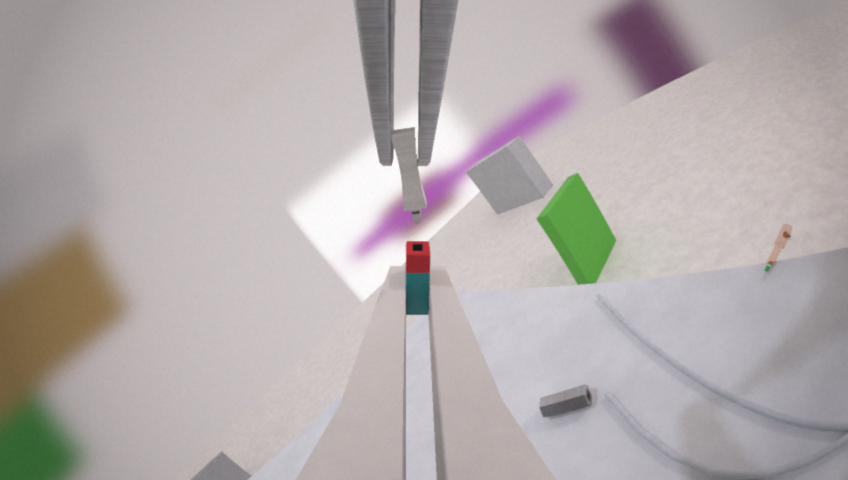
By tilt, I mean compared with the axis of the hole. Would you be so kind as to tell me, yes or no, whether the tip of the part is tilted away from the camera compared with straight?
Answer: Yes
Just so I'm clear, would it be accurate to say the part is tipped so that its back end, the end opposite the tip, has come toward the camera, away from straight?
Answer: Yes
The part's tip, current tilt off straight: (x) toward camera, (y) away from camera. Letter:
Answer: y
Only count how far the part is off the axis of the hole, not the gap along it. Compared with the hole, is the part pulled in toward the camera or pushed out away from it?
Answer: Pulled in
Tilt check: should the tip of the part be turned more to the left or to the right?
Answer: left
